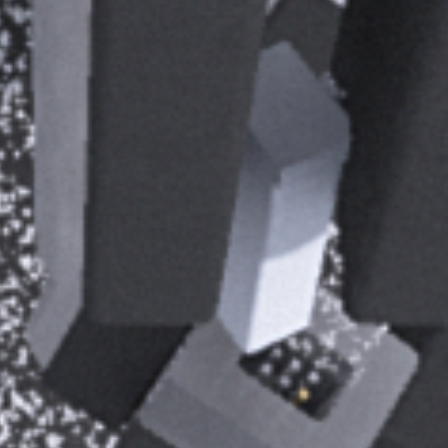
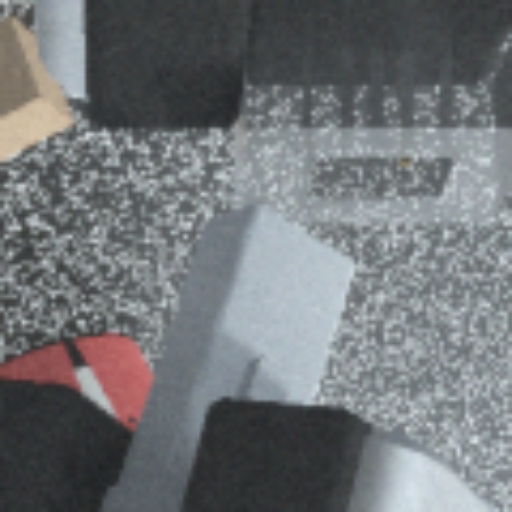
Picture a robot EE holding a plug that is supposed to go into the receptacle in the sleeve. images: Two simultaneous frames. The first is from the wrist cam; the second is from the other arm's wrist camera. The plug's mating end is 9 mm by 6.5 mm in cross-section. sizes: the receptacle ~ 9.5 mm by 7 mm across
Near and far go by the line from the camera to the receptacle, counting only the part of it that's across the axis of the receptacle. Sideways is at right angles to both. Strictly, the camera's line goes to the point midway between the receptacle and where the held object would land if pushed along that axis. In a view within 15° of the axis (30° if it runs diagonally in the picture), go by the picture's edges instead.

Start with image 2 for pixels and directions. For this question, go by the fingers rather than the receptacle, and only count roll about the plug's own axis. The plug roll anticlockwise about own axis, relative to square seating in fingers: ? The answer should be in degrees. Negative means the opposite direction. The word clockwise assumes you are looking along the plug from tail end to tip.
29
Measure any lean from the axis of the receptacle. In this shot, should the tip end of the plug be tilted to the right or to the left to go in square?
It should be tilted to the left.
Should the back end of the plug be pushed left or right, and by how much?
Right, 17°
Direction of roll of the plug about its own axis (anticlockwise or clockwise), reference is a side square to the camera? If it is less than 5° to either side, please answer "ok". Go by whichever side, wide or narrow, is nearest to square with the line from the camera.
Clockwise
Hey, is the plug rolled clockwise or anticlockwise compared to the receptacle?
Clockwise
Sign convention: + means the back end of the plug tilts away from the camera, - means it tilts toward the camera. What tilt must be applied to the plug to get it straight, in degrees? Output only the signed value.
+7
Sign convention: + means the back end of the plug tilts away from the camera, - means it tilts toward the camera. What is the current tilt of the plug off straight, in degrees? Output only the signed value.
-7
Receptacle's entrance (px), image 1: (296, 365)
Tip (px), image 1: (250, 304)
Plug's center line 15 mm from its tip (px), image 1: (271, 178)
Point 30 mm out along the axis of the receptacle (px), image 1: (447, 196)
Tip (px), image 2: (281, 241)
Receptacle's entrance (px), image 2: (378, 178)
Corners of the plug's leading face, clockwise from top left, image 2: (202, 220), (256, 196), (360, 261), (303, 282)
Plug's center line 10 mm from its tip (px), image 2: (238, 372)
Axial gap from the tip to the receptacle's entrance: 4.3 mm
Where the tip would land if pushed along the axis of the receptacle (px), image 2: (280, 180)
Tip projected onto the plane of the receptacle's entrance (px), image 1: (233, 326)
